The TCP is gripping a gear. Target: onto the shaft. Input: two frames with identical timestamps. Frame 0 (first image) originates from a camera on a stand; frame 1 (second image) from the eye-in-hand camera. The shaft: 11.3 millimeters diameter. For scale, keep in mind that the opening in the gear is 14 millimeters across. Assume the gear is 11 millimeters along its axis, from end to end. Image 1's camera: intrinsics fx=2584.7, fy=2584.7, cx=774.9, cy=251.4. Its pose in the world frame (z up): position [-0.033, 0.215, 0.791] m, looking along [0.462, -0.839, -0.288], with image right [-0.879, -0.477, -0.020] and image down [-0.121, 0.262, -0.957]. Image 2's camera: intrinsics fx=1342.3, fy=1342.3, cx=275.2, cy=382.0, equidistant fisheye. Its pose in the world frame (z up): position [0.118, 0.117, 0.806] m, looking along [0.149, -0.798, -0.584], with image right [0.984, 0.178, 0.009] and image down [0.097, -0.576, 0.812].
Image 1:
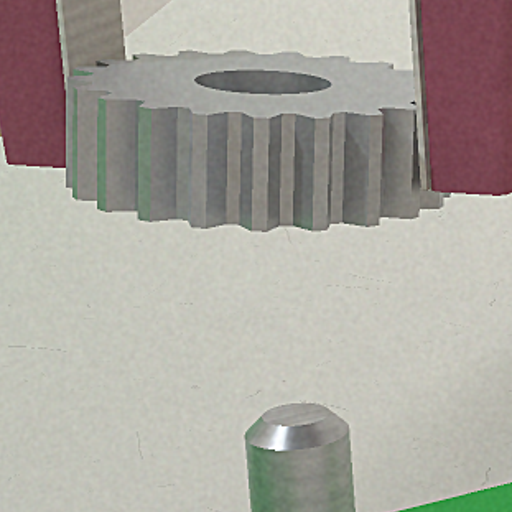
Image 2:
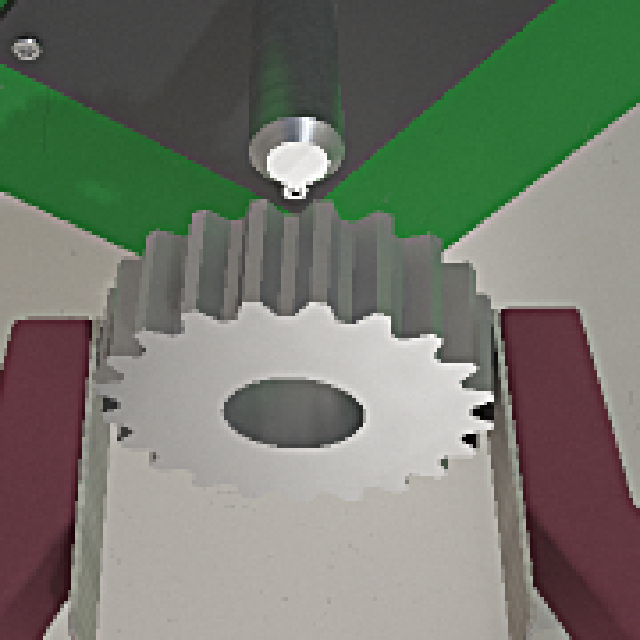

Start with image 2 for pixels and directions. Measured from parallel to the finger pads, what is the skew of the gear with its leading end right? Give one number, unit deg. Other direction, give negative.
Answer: +3.7
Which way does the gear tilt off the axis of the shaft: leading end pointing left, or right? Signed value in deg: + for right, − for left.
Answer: +3.8
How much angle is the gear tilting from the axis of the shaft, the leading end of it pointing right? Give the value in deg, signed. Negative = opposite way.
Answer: +3.8
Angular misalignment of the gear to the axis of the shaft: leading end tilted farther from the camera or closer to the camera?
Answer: Closer
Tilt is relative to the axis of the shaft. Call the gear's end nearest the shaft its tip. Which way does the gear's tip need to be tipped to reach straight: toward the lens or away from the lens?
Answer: Away from the lens, by 4.6°.
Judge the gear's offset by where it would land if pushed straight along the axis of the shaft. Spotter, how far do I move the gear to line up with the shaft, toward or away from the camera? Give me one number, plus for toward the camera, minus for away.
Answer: -4.2 mm
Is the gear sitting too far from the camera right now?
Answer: No
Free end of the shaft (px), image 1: (295,414)
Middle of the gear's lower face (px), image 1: (261,188)
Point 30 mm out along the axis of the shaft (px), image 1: (275,148)
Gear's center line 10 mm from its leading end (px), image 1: (263,94)
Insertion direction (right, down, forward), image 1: [0.02, 0.96, 0.29]
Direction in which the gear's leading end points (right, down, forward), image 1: [-0.07, 0.97, 0.23]
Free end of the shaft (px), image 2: (297,163)
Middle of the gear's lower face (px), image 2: (299,319)
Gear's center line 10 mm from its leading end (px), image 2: (294,403)
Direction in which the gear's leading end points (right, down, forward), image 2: [0.05, -0.86, 0.51]
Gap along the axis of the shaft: 26.8 mm
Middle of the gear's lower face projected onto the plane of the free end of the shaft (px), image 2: (294,138)
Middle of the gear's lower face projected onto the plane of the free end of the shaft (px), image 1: (280,427)
